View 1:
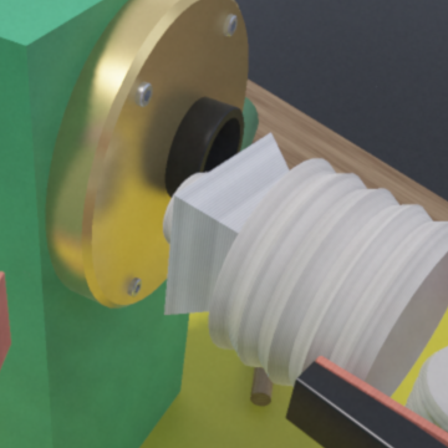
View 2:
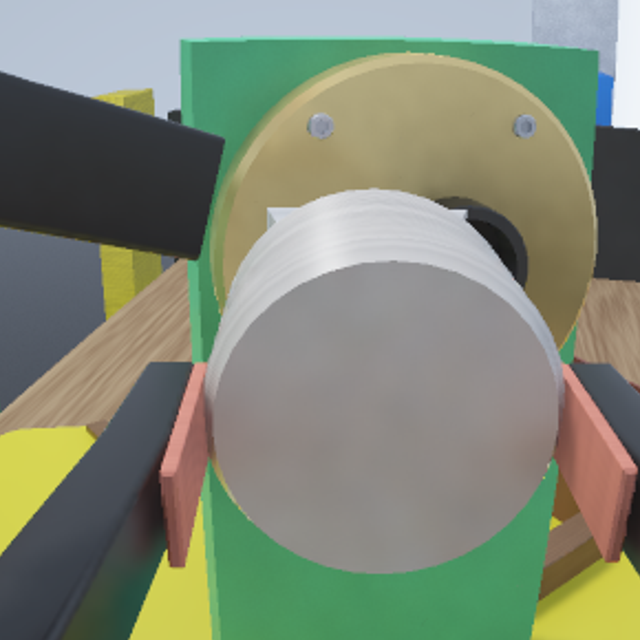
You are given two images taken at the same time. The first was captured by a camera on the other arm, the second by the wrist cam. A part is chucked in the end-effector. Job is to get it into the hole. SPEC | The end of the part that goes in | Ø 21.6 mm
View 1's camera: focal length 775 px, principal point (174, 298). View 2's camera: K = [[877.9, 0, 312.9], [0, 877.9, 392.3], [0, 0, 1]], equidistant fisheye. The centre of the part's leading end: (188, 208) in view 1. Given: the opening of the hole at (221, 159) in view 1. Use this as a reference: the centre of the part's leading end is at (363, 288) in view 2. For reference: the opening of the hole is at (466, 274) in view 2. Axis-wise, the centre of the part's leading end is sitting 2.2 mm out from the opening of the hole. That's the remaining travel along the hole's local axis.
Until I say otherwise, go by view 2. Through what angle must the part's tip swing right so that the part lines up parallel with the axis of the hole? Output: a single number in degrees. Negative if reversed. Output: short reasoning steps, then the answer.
Tip at (363, 288)
50 mm back along its center line: (379, 382)
If it were straight, that would be at (441, 381)
The difference has a component of 59.8 px left
At about 6.03 px/mm, that's 59.8 / 6.03 = 9.9 mm
Its tail end leans asin(9.9 / 50) = 11° that way, so its tip points right
Answer: -11

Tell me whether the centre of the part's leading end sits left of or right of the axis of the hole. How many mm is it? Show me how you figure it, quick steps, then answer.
Tip at (363, 288), hole at (466, 274)
Gap along the axis ≈ 2.2 mm
Pushed straight in, it lands at (360, 285)
Its miss has a component of 106.0 px left
Scale that way ≈ 4.41 px/mm
Offset = 106.0 / 4.41 = 24.0 mm
Answer: 24.0 mm left
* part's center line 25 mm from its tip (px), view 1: (264, 251)
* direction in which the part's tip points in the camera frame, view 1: [-0.76, -0.48, 0.43]
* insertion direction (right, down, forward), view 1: [-0.87, -0.38, 0.31]
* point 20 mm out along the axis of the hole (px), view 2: (501, 302)
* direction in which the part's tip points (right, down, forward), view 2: [0.00, -0.41, 0.91]
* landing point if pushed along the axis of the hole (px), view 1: (180, 205)
